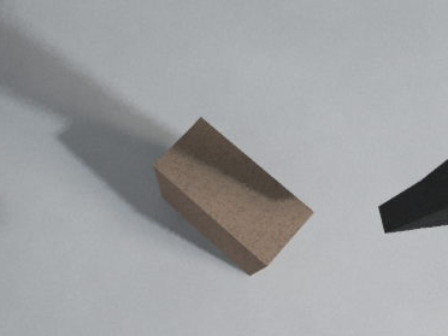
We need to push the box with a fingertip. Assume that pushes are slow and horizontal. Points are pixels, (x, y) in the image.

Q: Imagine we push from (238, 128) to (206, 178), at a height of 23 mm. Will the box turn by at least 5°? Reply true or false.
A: true
